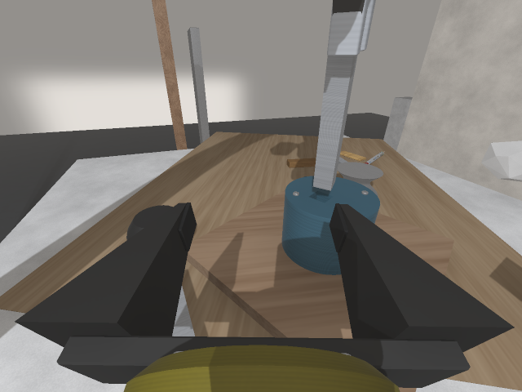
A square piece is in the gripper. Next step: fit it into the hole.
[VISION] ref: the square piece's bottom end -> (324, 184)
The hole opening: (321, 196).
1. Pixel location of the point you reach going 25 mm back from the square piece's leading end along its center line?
(328, 151)
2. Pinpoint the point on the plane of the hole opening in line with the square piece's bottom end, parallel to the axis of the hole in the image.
(322, 196)
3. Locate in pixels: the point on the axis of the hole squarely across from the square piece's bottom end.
(322, 184)
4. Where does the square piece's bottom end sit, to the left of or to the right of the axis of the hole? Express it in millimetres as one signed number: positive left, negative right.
-1
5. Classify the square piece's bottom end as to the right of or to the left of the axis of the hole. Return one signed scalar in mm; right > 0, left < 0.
1
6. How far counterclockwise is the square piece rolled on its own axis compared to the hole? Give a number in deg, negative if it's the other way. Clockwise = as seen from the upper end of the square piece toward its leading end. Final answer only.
14
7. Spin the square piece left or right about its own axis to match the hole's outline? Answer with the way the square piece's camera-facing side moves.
left
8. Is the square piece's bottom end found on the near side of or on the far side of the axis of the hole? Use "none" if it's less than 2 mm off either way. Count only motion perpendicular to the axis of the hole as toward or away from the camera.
none
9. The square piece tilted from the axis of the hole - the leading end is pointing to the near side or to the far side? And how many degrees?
8 deg to the far side
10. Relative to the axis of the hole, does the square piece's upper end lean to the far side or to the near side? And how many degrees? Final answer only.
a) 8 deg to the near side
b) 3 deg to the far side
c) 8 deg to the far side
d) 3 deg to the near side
a
